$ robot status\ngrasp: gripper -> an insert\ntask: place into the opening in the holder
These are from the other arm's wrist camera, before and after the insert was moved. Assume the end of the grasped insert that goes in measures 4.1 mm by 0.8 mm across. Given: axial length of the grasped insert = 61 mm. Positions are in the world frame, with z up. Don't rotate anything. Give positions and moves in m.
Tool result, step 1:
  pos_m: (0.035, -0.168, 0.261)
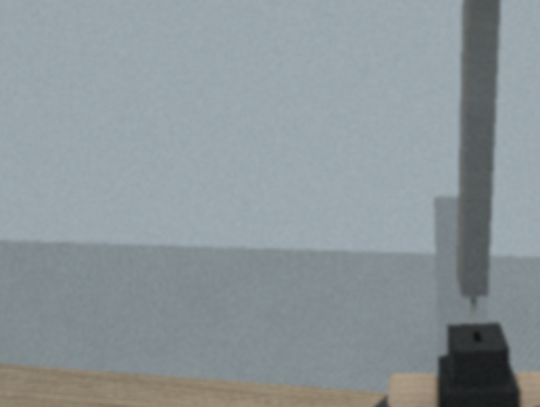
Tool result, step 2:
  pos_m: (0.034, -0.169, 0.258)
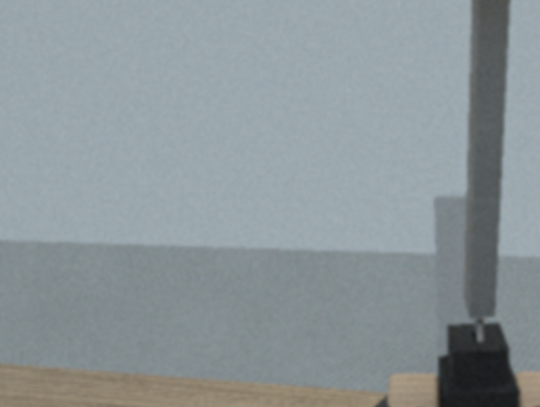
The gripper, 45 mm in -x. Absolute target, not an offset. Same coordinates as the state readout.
(-0.011, -0.169, 0.258)
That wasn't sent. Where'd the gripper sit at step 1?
(0.035, -0.168, 0.261)
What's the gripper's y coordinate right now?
-0.169 m
